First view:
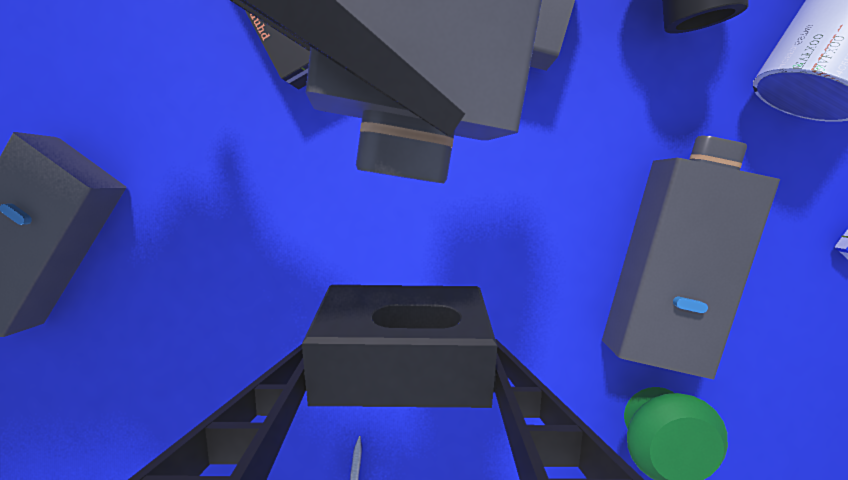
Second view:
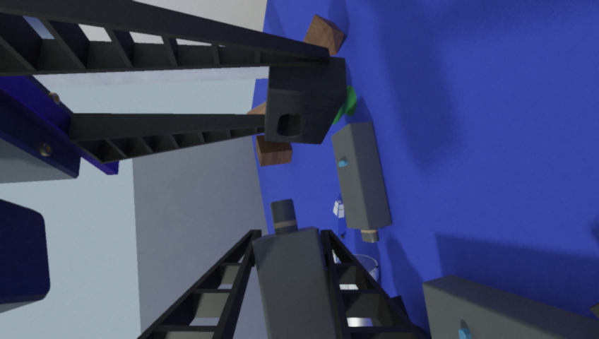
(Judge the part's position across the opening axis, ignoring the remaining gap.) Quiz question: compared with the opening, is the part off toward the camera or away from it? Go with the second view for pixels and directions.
Toward it
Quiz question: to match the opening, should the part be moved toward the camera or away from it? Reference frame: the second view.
Away from it
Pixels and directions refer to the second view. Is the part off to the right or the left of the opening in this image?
The left
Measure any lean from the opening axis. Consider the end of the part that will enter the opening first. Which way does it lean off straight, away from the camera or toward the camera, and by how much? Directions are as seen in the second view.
Toward the camera, 9°
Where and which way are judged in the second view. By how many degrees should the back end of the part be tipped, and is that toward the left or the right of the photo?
11°, toward the left.
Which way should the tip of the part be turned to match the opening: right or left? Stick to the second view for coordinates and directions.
Right
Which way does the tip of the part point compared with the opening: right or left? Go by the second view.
Left
